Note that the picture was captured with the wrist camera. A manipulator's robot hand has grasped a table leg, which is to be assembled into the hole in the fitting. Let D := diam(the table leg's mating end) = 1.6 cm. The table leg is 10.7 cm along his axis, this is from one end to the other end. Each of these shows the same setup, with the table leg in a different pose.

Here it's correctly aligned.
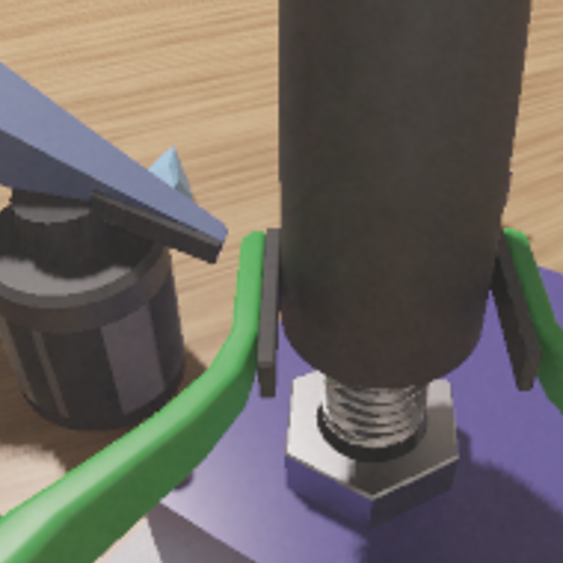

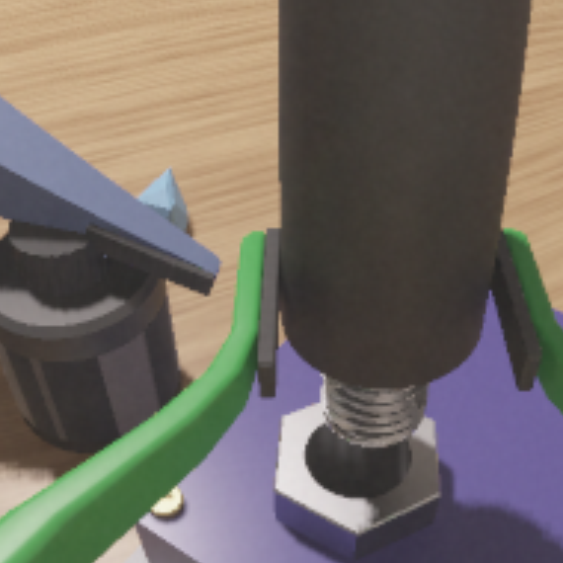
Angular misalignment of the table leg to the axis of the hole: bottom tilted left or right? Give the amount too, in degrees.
0°
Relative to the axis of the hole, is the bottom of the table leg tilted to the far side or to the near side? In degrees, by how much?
0°
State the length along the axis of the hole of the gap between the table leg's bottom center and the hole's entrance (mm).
10.2 mm

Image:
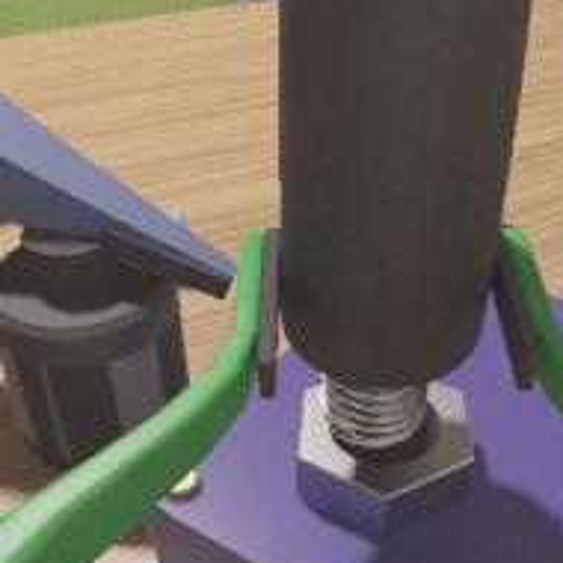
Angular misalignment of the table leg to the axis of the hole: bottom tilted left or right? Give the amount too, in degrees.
Left, 1°
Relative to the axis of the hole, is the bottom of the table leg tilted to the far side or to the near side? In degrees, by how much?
Far side, 8°
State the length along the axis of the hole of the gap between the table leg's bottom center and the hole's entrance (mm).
1.4 mm

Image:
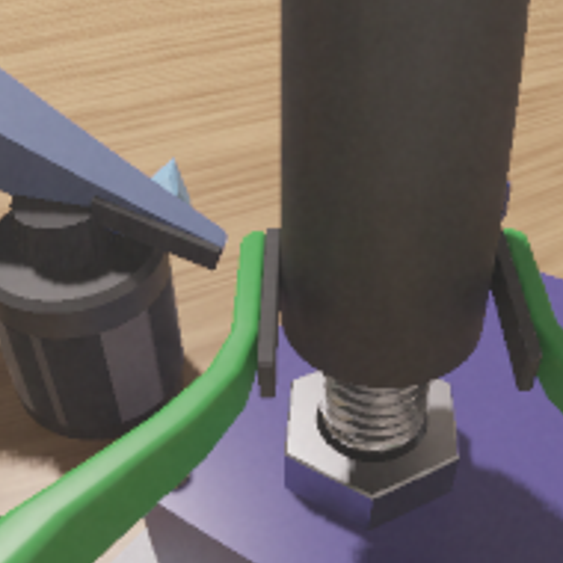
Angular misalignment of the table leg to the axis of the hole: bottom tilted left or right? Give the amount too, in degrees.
0°
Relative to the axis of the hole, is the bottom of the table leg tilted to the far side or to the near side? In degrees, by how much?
0°
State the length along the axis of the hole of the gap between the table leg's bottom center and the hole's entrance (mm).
1.7 mm

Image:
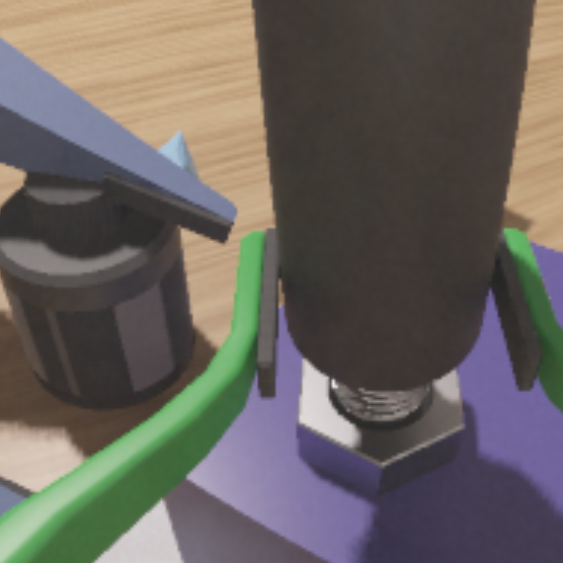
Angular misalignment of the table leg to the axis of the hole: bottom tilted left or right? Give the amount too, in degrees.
Right, 1°
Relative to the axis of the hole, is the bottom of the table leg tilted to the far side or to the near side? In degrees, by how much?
Far side, 11°
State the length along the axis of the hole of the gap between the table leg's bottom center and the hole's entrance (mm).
2.0 mm

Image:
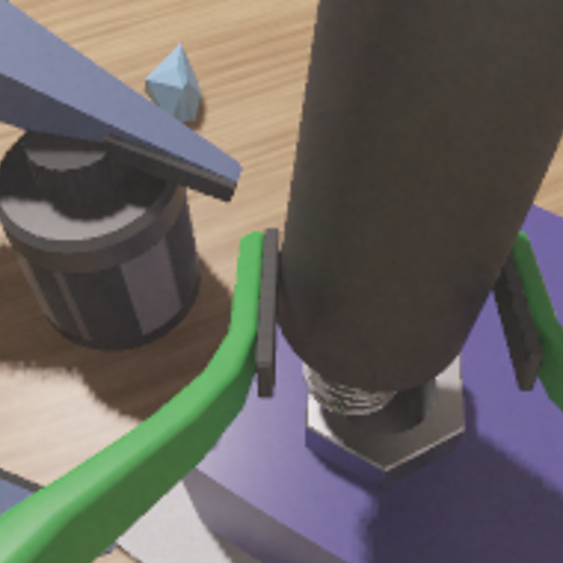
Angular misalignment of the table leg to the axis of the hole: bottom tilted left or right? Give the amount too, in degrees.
Left, 6°
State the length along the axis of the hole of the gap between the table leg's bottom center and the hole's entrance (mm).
5.7 mm

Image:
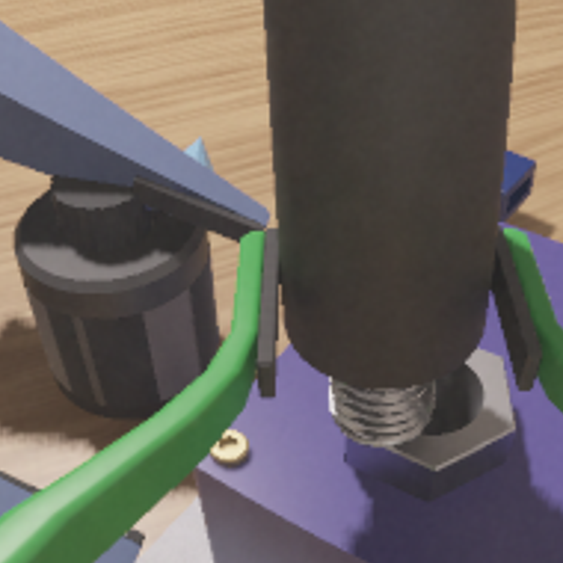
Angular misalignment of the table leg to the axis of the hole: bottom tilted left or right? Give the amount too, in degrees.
Right, 2°
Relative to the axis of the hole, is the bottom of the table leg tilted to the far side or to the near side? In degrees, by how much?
Far side, 1°
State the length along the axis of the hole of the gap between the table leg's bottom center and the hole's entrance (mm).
0.5 mm

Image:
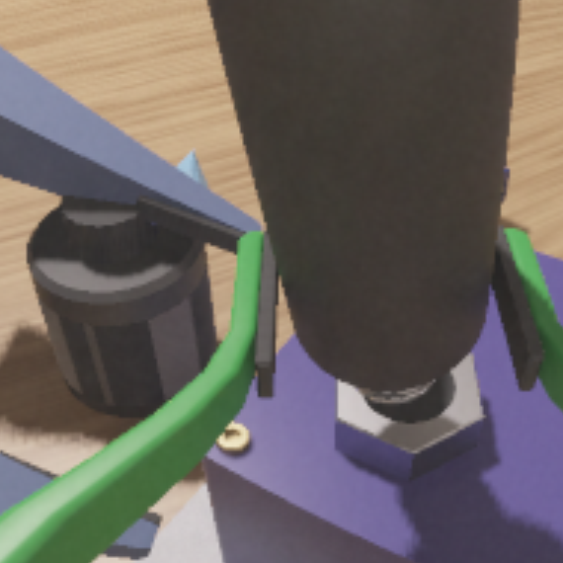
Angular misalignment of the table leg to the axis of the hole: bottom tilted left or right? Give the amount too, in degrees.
Right, 3°
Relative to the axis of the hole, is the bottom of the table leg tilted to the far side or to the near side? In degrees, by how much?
Far side, 18°
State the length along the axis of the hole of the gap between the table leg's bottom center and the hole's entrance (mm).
13.8 mm
